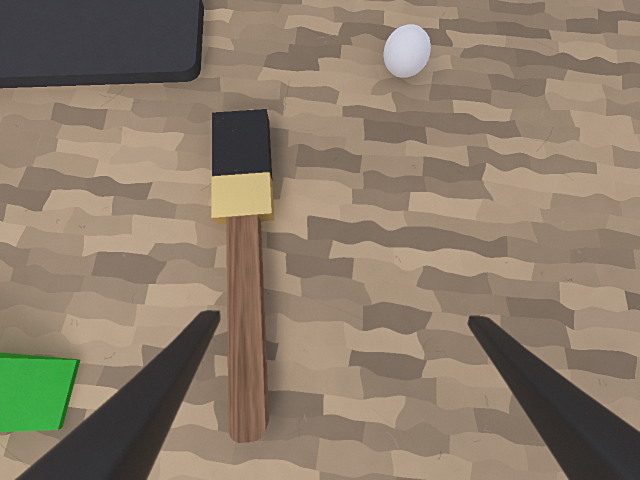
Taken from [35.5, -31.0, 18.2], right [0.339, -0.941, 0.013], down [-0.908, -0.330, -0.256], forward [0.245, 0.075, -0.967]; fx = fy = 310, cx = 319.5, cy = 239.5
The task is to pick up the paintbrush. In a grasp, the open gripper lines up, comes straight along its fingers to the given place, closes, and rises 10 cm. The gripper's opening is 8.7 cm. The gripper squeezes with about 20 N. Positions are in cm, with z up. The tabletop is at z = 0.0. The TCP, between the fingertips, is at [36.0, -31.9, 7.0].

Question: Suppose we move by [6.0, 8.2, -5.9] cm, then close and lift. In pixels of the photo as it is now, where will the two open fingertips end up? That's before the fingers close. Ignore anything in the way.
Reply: [166, 172] and [311, 176]

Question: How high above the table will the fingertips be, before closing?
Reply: 1.1 cm

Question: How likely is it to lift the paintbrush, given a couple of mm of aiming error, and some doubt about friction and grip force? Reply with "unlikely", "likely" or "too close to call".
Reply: too close to call
